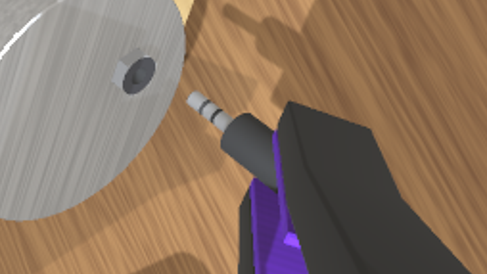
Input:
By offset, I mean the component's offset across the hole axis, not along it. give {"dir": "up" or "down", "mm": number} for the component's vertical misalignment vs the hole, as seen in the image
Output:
{"dir": "up", "mm": 3}
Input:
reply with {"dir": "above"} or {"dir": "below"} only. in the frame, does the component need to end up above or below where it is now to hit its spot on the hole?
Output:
{"dir": "below"}
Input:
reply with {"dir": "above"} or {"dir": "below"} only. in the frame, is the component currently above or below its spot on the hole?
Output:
{"dir": "above"}
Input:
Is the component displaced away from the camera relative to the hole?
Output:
Yes
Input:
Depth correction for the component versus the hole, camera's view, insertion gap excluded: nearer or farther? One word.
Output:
nearer
